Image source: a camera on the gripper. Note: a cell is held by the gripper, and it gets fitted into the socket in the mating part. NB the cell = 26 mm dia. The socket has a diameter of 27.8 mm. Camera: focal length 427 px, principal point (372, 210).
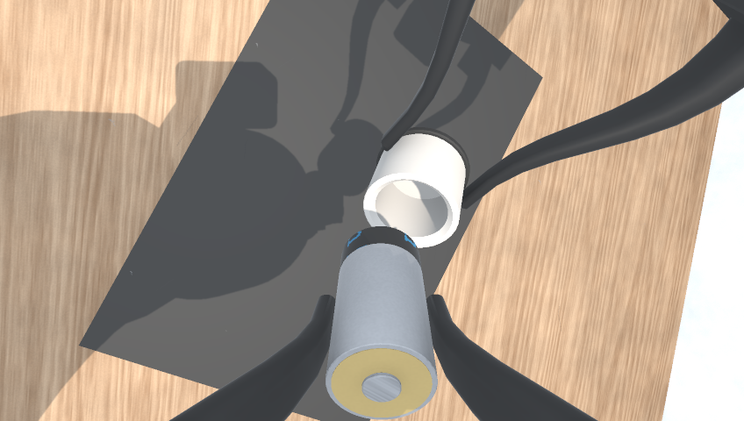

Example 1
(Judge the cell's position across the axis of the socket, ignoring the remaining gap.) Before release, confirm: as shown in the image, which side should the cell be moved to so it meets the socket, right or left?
Right
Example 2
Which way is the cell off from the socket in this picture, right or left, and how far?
Left, 5.4 mm
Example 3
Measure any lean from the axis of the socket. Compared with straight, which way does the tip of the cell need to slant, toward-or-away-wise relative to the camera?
Toward the camera
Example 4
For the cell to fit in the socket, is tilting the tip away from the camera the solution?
No
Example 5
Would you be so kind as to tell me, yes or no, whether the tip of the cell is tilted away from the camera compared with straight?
Yes
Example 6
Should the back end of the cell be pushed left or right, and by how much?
Left, 10.8°
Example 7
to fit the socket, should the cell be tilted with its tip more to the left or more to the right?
right
